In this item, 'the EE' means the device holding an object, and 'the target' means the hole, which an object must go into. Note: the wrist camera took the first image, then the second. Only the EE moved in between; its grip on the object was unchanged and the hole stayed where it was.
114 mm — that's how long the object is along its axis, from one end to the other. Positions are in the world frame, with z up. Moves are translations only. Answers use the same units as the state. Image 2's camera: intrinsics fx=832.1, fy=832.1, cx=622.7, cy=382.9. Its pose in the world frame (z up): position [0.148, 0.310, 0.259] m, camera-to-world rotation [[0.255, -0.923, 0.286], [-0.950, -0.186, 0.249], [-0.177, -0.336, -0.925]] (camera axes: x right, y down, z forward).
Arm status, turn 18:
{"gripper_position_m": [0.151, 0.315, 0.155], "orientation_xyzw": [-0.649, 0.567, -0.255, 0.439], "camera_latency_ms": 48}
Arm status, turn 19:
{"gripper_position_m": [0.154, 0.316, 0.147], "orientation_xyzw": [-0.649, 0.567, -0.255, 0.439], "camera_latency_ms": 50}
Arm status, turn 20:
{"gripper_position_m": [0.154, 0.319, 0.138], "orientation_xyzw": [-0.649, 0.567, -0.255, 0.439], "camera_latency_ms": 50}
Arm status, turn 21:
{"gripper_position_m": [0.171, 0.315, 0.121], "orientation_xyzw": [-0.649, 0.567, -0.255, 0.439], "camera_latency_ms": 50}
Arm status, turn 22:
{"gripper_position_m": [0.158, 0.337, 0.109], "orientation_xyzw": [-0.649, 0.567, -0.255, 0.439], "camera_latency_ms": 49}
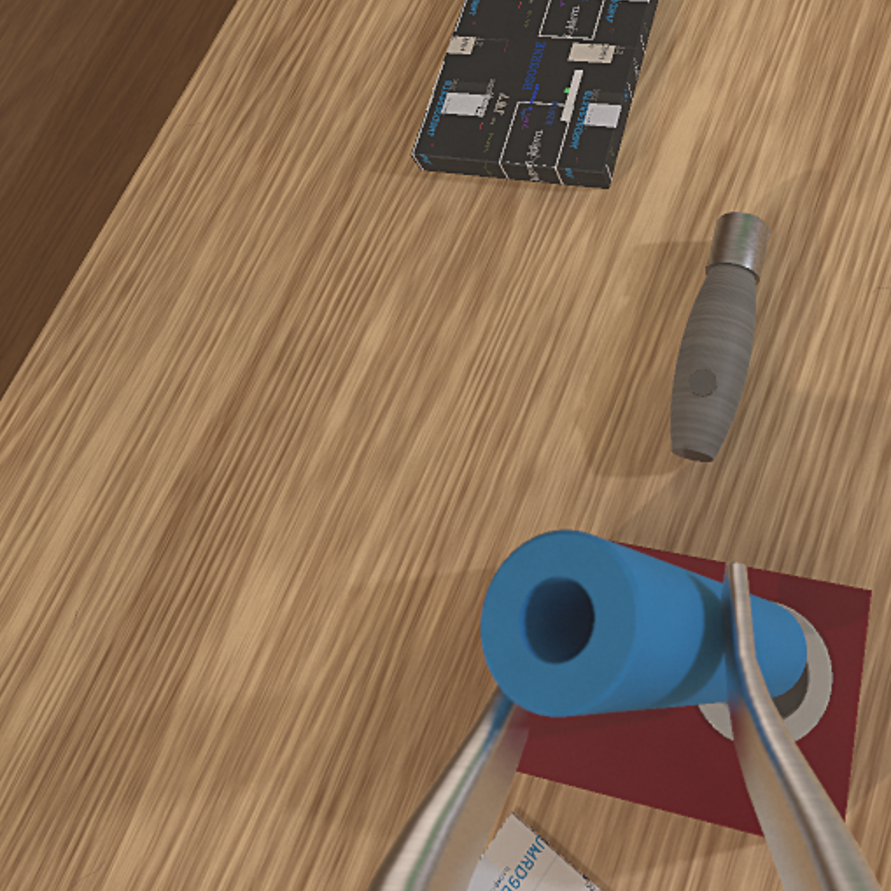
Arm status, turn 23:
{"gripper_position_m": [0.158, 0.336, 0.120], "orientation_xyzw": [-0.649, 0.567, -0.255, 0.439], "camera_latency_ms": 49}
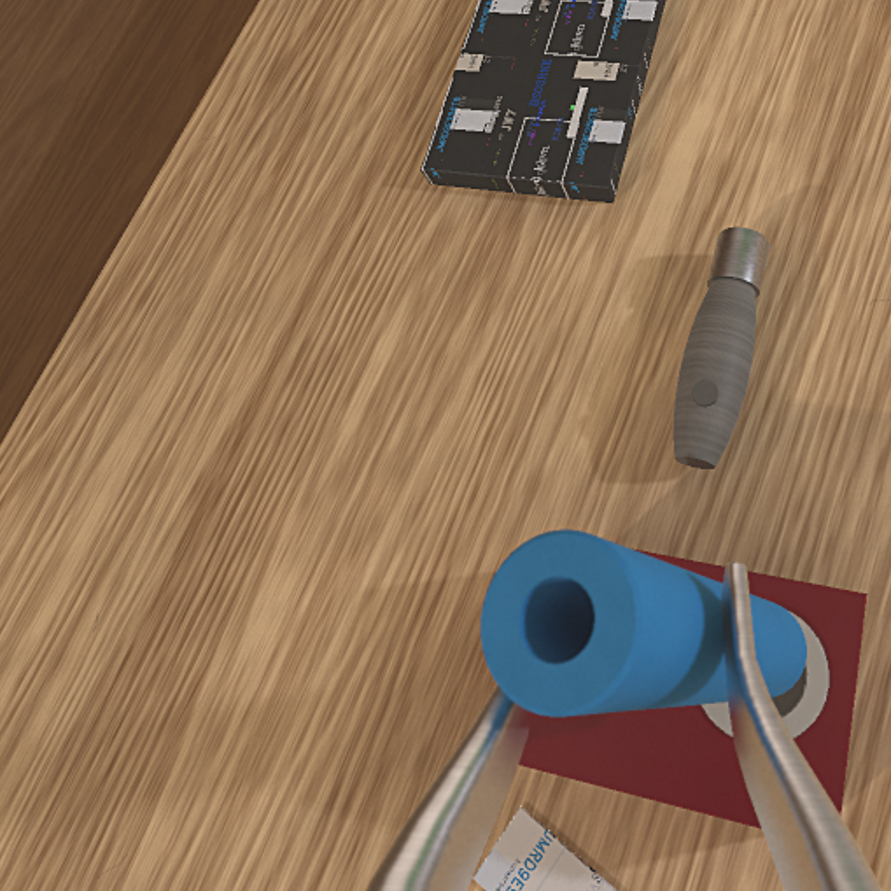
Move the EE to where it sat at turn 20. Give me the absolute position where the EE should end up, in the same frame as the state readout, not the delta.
[0.154, 0.319, 0.138]

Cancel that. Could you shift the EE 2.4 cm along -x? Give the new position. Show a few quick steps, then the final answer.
Now at [0.158, 0.336, 0.120]
Move by [-0.024, 0.000, 0.000]
x: 0.158 - 0.024 = 0.134
y: 0.336 + 0.000 = 0.336
z: 0.120 + 0.000 = 0.120
So: [0.134, 0.336, 0.120]
